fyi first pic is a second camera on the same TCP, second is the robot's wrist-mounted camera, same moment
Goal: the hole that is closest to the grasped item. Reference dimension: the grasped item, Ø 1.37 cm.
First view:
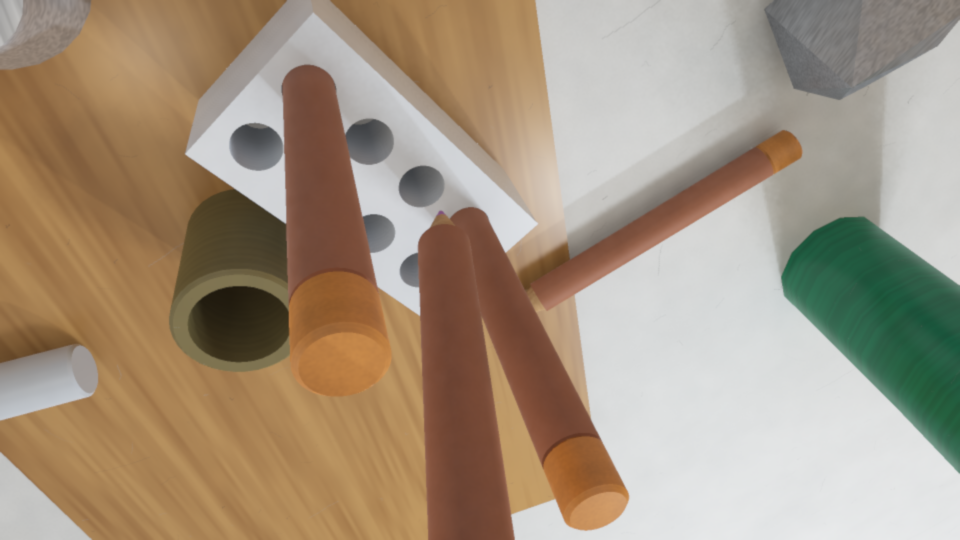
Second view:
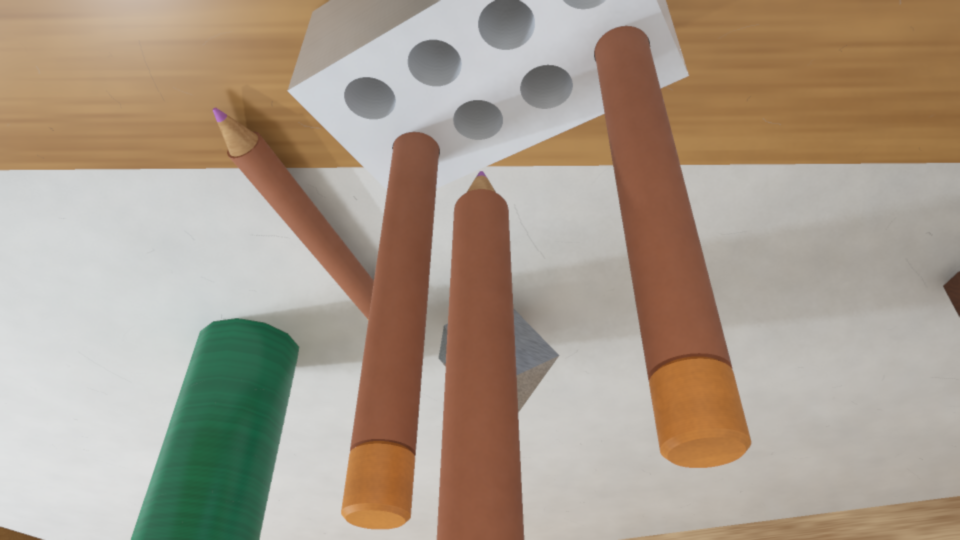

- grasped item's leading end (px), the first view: (440, 212)
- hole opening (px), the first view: (421, 186)
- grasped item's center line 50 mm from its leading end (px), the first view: (452, 331)
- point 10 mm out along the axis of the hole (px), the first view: (427, 202)
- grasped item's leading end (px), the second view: (481, 172)
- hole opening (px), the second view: (478, 120)
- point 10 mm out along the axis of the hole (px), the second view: (477, 143)
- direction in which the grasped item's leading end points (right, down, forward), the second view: [0.00, -0.68, 0.73]
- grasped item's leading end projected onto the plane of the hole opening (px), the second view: (482, 127)
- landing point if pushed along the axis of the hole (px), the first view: (428, 181)
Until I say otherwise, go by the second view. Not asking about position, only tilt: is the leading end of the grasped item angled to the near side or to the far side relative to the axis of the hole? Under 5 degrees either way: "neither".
far side
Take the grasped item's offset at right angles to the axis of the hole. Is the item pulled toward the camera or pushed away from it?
pushed
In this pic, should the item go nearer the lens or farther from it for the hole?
Nearer
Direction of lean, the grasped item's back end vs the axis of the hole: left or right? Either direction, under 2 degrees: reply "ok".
ok
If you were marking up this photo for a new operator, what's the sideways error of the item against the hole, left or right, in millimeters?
Right, 1.2 mm
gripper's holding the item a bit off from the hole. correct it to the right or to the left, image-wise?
to the left
